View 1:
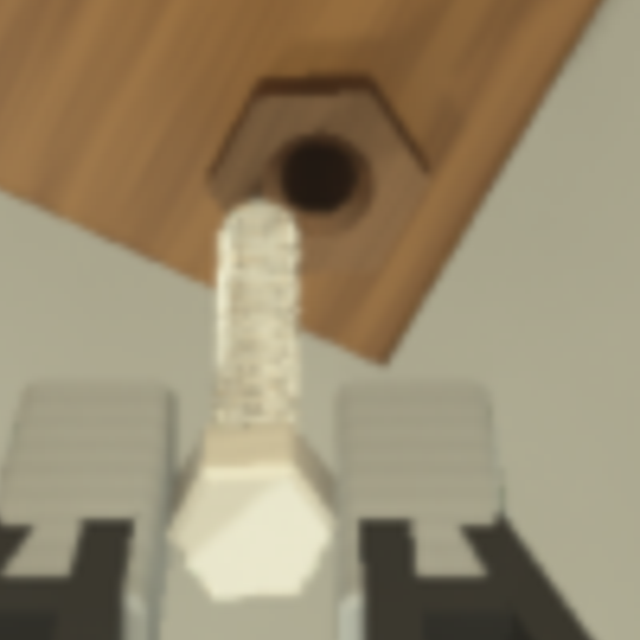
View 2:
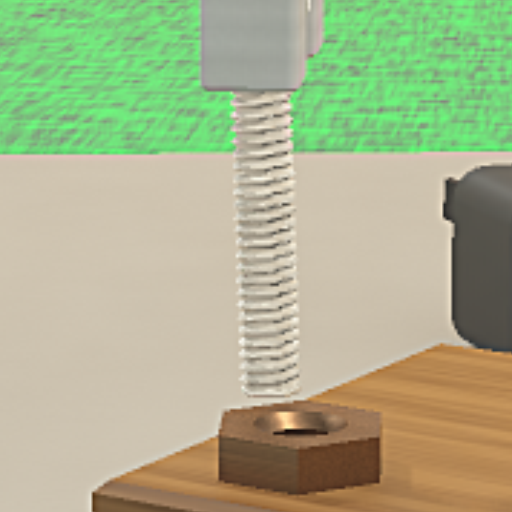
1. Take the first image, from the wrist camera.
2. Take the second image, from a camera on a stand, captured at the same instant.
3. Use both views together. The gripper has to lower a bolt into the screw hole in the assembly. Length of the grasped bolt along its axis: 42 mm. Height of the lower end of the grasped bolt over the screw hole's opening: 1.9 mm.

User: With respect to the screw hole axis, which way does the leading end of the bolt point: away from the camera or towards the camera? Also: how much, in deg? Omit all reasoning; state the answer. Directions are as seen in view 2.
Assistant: Away, 1°
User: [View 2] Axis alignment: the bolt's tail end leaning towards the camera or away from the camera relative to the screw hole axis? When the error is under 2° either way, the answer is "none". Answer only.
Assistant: none
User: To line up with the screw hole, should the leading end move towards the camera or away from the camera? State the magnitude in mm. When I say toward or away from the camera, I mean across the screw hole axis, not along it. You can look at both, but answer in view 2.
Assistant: Towards, 4.9 mm
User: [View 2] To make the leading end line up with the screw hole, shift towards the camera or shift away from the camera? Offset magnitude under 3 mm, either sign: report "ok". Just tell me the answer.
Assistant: Towards
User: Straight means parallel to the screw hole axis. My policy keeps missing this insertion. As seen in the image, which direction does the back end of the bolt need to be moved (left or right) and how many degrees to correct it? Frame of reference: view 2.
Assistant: Right, 2 degrees
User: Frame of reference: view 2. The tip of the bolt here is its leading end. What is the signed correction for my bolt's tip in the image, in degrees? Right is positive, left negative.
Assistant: -2°
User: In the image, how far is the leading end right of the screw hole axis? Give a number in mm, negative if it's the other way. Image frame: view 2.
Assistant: -2.8
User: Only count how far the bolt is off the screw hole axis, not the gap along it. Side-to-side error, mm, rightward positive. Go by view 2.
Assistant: -2.8 mm
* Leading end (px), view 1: (259, 233)
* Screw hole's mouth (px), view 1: (318, 185)
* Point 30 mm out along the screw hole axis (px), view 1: (317, 362)
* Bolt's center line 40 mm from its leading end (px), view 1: (253, 516)
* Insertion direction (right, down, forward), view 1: [0.00, -0.36, 0.93]
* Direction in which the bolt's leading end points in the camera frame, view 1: [-0.02, -0.39, 0.92]
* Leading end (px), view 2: (271, 390)
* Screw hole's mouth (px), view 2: (300, 423)
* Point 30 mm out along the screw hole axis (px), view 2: (300, 112)
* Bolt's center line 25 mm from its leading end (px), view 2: (262, 136)
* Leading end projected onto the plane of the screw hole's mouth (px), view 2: (271, 410)
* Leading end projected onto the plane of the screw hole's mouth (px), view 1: (259, 222)
